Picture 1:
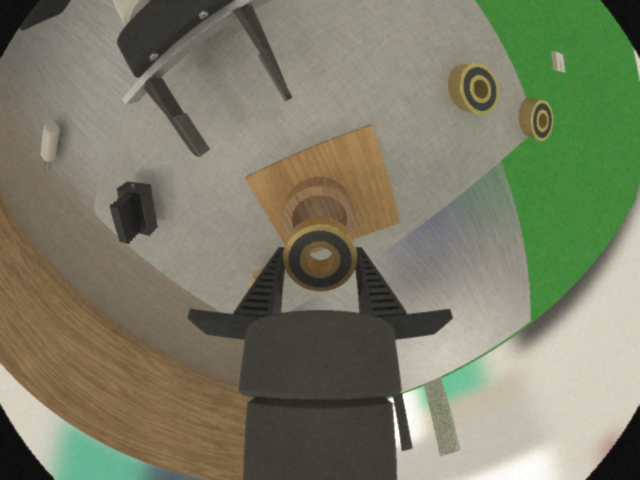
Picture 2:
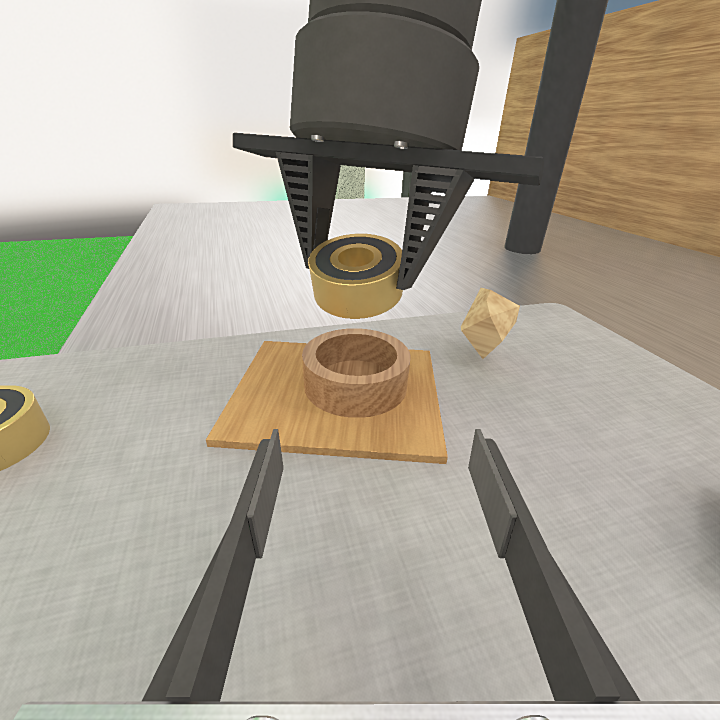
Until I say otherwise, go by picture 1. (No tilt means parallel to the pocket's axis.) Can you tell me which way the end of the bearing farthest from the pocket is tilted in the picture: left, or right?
Left
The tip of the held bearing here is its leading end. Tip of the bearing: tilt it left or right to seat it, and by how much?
Left by 2°
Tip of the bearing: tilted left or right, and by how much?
Right by 2°
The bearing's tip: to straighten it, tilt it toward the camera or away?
Toward, by 15°.
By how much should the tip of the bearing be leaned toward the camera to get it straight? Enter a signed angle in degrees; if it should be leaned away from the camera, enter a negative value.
15°
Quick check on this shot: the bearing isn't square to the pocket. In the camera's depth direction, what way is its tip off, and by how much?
Away from the camera, 15°
